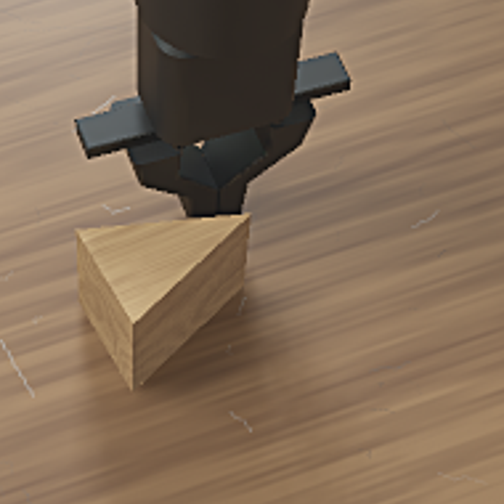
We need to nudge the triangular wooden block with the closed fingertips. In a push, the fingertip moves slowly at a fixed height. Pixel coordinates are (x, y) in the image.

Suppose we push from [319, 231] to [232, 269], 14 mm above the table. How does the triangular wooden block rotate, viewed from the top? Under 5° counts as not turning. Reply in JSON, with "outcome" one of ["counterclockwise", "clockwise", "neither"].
{"outcome": "neither"}
